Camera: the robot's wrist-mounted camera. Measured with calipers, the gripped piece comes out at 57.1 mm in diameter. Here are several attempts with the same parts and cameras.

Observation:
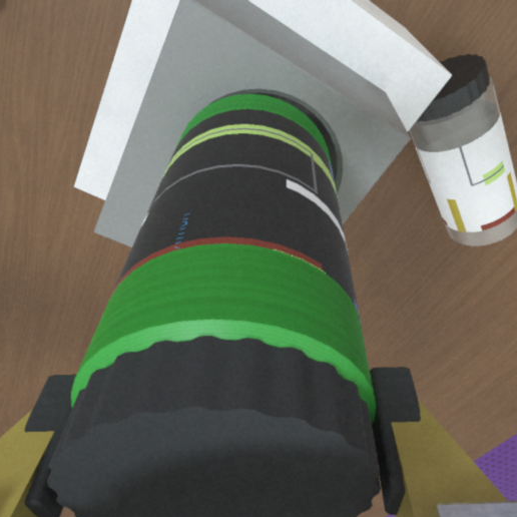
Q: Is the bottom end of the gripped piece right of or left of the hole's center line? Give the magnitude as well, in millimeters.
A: left, 2.9 mm
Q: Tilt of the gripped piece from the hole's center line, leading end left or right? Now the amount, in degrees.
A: 0°
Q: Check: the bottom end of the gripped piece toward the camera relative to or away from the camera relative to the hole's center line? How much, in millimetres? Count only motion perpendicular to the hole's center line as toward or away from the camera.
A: toward, 2.5 mm
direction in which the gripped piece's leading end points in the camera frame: [-0.03, -0.64, 0.77]

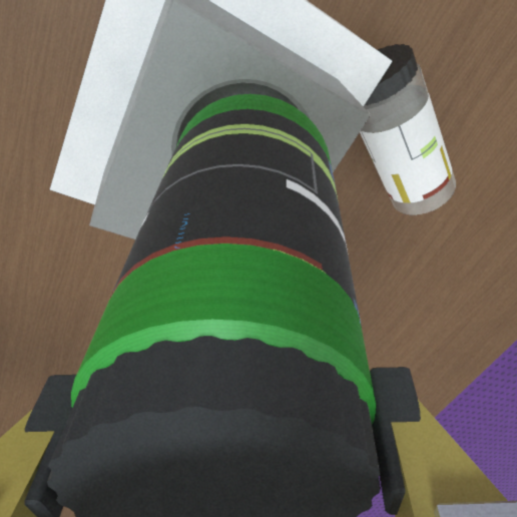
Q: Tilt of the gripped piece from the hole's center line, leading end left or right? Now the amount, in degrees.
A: right, 10°
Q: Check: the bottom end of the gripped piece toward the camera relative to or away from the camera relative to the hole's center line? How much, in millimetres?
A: toward, 6.8 mm
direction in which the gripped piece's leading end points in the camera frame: [-0.03, -0.64, 0.77]

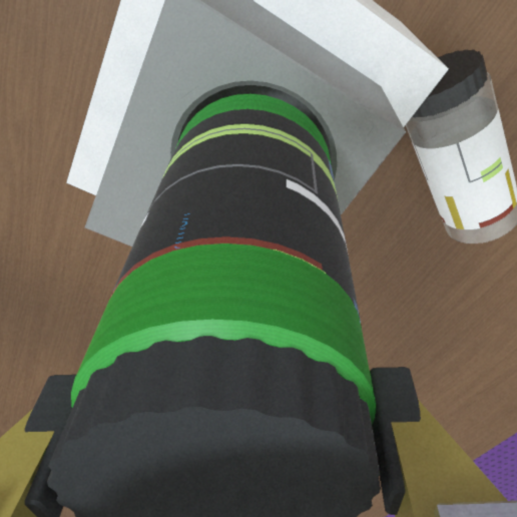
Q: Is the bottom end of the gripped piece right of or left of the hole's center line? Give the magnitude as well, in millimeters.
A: 0.0 mm
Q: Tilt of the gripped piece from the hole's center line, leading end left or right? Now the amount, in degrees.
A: 0°
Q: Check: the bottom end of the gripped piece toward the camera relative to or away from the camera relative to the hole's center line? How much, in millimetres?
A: 0.0 mm
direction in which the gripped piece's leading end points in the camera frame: [-0.03, -0.64, 0.77]

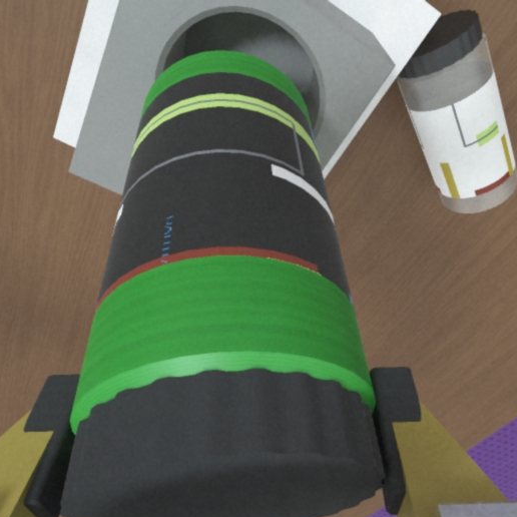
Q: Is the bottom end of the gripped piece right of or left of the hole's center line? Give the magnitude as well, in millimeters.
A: left, 2.2 mm
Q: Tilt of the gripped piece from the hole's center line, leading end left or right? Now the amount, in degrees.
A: left, 7°
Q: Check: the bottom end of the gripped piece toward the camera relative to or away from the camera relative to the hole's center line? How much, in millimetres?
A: away, 5.3 mm
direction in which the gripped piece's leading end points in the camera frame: [-0.11, -0.76, 0.64]

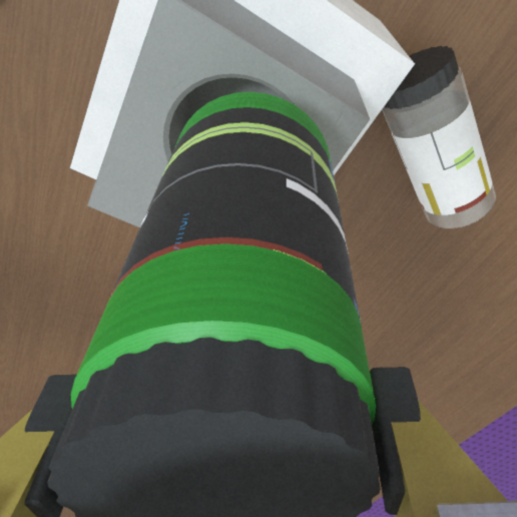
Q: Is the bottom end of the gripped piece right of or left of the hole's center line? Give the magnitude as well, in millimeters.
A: right, 7.5 mm
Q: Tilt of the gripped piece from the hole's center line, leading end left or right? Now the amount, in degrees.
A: 0°
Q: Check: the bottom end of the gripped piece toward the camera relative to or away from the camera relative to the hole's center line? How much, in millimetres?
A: toward, 7.3 mm
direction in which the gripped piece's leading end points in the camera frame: [-0.03, -0.65, 0.76]

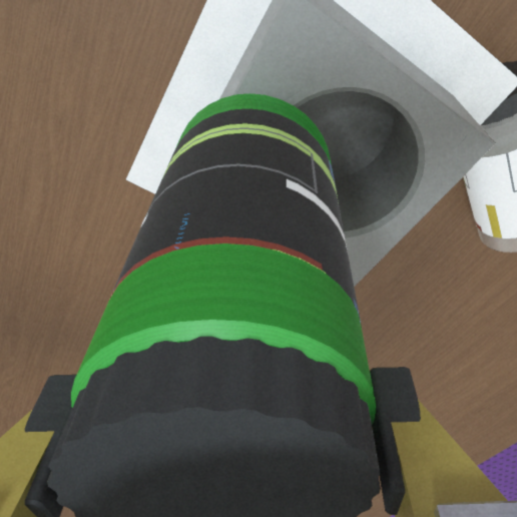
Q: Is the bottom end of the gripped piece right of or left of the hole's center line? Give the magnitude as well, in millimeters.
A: left, 33.1 mm
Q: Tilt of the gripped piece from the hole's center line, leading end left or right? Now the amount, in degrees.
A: 0°
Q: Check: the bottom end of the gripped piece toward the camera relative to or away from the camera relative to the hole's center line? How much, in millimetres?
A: toward, 3.5 mm
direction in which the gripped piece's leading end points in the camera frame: [-0.03, -0.64, 0.76]

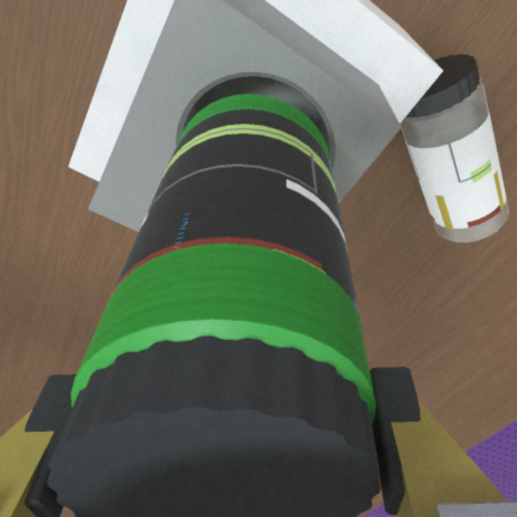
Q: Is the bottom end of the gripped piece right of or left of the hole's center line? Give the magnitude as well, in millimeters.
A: left, 0.2 mm
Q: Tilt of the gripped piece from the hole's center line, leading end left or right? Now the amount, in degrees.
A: 0°
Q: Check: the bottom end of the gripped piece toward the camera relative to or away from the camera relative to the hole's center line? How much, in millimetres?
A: away, 0.3 mm
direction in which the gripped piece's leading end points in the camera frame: [-0.03, -0.64, 0.77]

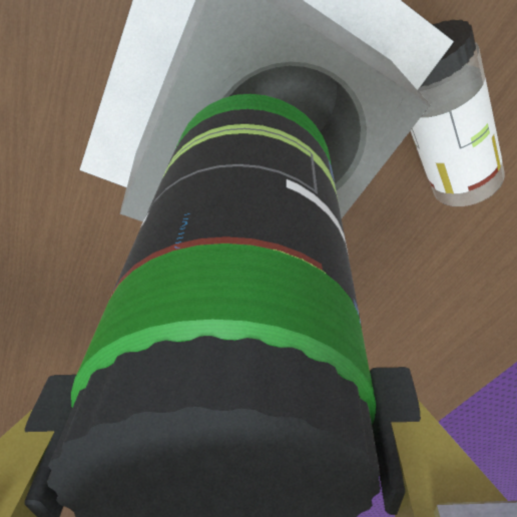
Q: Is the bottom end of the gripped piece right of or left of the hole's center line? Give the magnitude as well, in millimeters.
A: left, 15.3 mm
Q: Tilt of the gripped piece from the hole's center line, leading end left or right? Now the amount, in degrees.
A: right, 6°
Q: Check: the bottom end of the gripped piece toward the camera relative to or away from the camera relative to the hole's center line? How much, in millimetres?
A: away, 0.2 mm
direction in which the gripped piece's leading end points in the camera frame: [-0.03, -0.64, 0.77]
